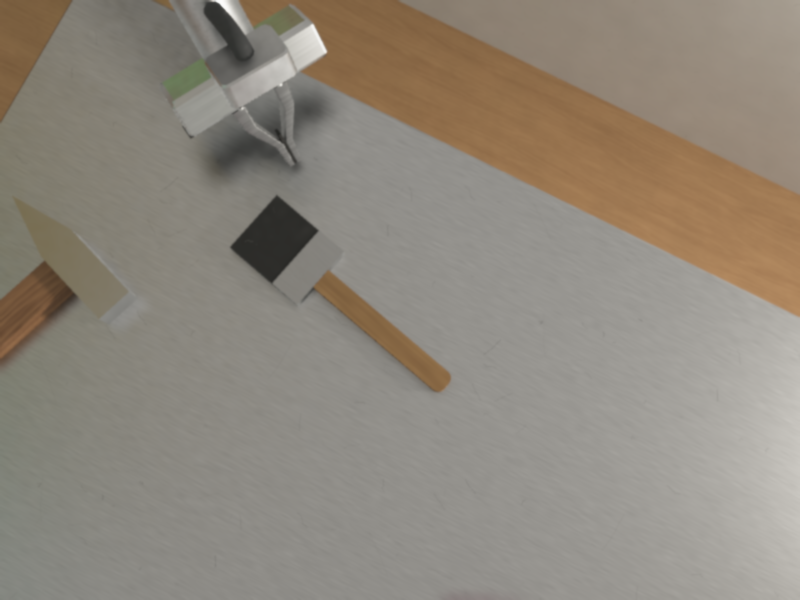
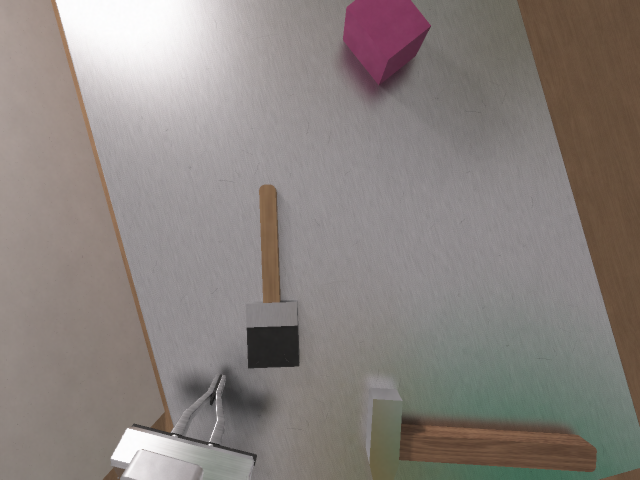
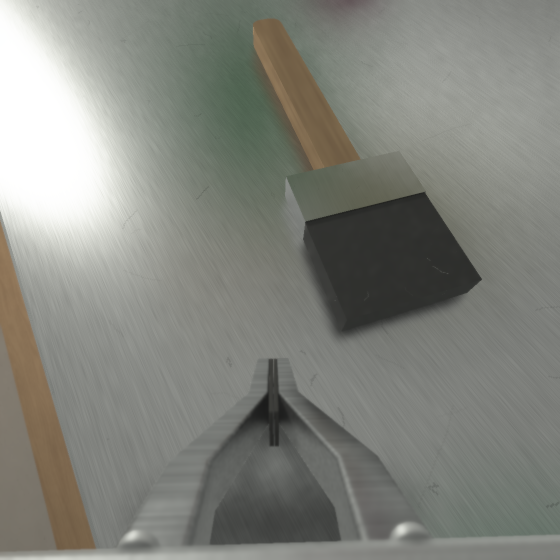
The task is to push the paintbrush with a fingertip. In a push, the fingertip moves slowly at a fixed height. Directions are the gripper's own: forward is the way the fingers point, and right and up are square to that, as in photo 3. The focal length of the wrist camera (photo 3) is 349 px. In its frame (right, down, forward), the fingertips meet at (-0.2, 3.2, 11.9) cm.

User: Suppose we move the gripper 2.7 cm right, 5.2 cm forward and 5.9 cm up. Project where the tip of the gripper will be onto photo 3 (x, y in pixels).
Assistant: (331, 195)

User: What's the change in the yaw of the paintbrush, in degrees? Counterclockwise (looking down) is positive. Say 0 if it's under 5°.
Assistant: 9

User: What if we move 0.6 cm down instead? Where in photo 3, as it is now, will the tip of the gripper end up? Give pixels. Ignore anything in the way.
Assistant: (273, 387)
